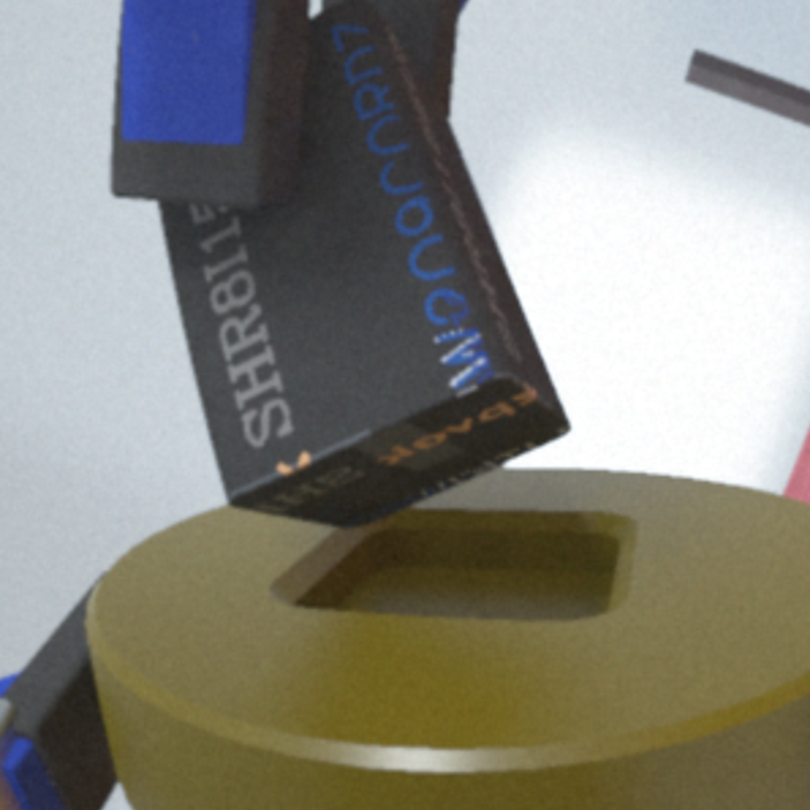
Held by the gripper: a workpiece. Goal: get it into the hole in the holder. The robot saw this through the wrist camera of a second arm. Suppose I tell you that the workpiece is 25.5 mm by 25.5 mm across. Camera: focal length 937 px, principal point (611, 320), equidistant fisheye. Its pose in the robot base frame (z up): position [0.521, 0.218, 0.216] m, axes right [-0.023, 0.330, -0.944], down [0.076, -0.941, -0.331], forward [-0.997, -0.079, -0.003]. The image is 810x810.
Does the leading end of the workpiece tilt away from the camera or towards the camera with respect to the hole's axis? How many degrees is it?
Towards, 28 degrees
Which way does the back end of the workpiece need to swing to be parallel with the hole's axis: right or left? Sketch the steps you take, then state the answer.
Leading end at (415, 466)
30 mm back along its center line: (323, 184)
If it were straight, that would be at (405, 115)
The difference has a component of 93.5 px left
At about 10.8 px/mm, that's 93.5 / 10.8 = 8.7 mm
Its back end leans asin(8.7 / 30) = 17° that way, so its leading end points right
Final answer: Right
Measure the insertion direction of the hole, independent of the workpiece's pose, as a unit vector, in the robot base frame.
[0.00, -0.94, -0.35]
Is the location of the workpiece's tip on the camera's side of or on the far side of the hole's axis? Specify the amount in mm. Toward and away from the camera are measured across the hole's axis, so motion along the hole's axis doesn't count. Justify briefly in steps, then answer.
Leading end at (415, 466), hole at (468, 554)
Gap along the axis ≈ 11.9 mm
Pushed straight in, it lands at (423, 595)
Its miss has a component of 39.2 px towards the camera
Scale that way ≈ 3.49 px/mm
Offset = 39.2 / 3.49 = 11.2 mm
Final answer: Camera's side, 11.2 mm
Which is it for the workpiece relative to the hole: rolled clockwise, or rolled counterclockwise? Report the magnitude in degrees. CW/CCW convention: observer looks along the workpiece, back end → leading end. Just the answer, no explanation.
Clockwise, 1 degree
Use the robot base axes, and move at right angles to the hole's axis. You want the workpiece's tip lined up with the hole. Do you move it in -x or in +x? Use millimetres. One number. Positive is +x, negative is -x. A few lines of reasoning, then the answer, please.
Move right ≈ 4.4 mm, along [-0.21, 0.34, -0.92]
Move away from the camera ≈ 11.2 mm, along [-0.98, -0.07, 0.20]
x: 4.4 × -0.21 + 11.2 × -0.98 = -11.9 mm
Final answer: -11.9
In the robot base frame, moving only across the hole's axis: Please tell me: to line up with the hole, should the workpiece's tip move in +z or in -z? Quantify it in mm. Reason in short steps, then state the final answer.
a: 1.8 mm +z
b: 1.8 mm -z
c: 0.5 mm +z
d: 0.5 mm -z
Move right ≈ 4.4 mm, along [-0.21, 0.34, -0.92]
Move away from the camera ≈ 11.2 mm, along [-0.98, -0.07, 0.20]
z: 4.4 × -0.92 + 11.2 × 0.2 = -1.8 mm
Final answer: b
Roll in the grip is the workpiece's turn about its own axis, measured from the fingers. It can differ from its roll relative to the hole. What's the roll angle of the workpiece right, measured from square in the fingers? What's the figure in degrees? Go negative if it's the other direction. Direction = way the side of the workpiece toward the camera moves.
12
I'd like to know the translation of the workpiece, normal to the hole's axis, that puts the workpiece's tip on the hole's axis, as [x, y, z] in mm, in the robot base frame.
[-11.9, 0.7, -1.8]
